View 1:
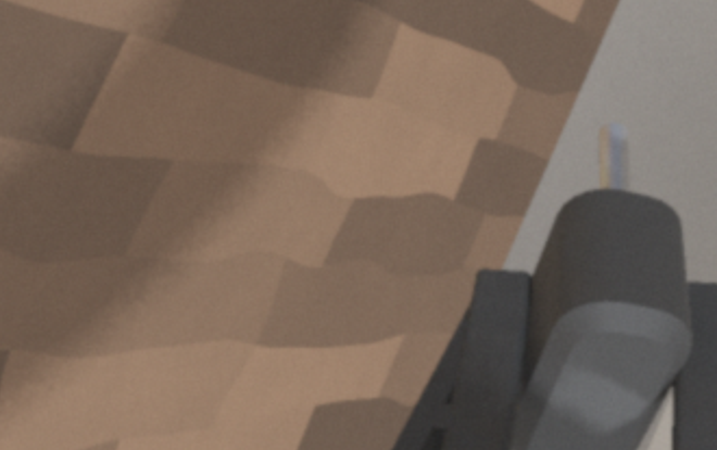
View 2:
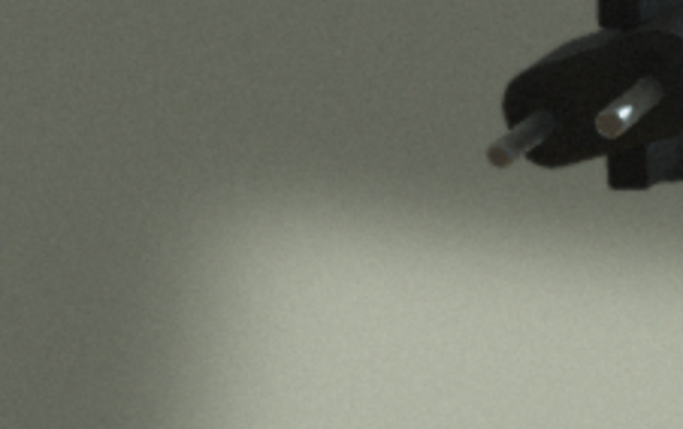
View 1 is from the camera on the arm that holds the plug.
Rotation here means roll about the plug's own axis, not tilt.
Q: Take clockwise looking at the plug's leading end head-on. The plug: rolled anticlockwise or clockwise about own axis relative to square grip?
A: Anticlockwise
